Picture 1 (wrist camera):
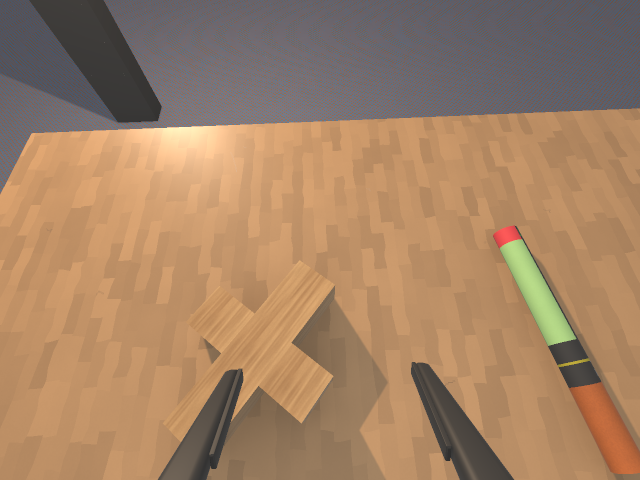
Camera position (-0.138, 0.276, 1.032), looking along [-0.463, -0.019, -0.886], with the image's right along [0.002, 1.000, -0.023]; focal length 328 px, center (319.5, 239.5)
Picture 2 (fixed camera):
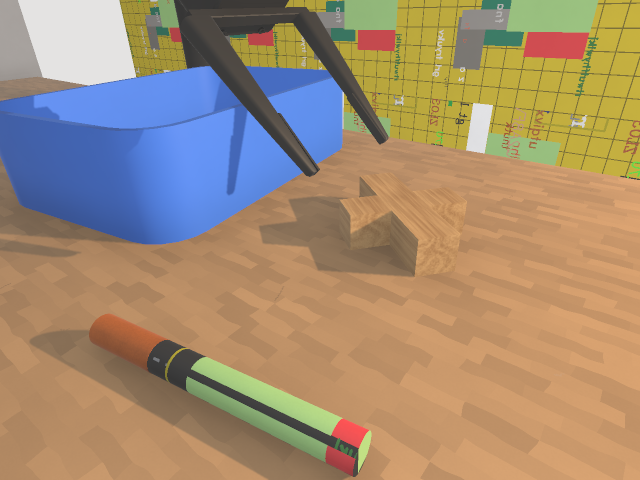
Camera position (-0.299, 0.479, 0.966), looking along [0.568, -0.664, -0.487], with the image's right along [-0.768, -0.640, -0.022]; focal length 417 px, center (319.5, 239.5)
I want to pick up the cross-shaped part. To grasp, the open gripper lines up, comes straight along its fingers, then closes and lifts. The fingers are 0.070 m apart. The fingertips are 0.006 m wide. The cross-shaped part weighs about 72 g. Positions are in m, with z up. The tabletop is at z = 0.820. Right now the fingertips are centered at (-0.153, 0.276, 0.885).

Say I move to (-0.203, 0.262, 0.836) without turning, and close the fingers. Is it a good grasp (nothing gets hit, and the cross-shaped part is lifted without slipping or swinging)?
No.

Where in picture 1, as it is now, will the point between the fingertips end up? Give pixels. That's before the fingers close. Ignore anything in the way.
(304, 293)

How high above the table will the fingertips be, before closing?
0.016 m
